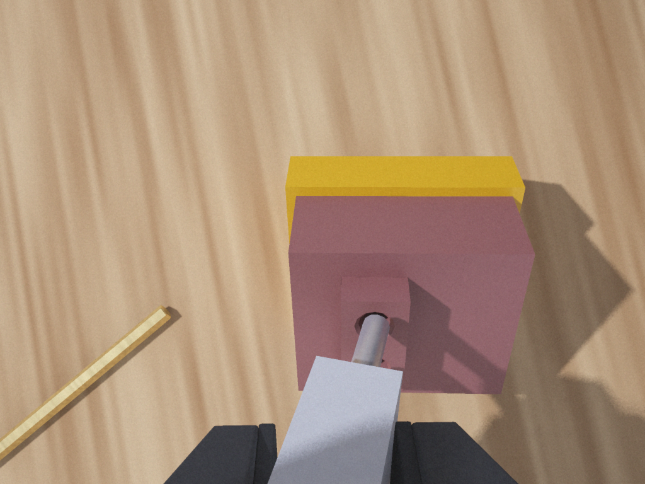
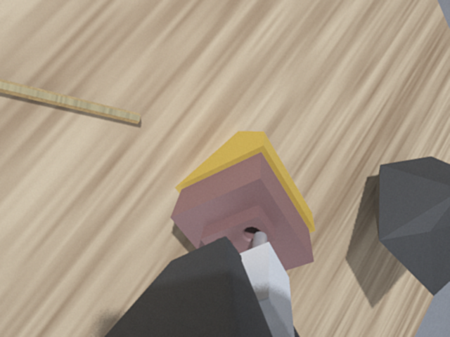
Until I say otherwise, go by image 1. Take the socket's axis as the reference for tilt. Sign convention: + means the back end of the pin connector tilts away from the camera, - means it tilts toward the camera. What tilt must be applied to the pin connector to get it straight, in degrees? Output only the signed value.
+7
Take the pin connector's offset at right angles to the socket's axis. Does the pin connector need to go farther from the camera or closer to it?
Farther from the camera, by 3.4 mm.
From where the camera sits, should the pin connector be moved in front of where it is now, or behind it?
behind
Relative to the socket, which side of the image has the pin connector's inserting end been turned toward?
Right
